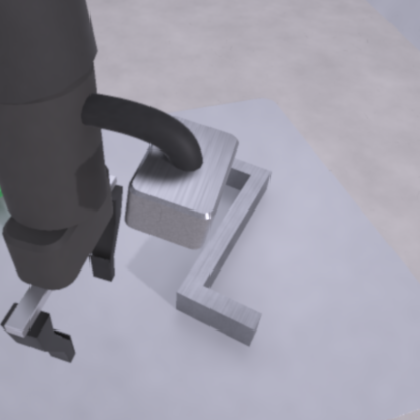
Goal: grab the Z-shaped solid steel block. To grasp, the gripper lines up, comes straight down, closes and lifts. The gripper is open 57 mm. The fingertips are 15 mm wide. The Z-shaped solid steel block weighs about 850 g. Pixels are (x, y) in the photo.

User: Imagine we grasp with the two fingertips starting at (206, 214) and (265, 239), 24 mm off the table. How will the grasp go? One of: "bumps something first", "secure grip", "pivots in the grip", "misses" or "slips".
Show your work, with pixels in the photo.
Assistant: Way in: clear.
The fingers overlap it by 3 mm from their tips.
Width at the pads: 15 mm
Once gripped, the pads press on it head-on.
Weight: about 850 g
Center of mass: (228, 233), 2 mm horizontally from the middle of where it's gripped
The pads can hold that.
Answer: secure grip
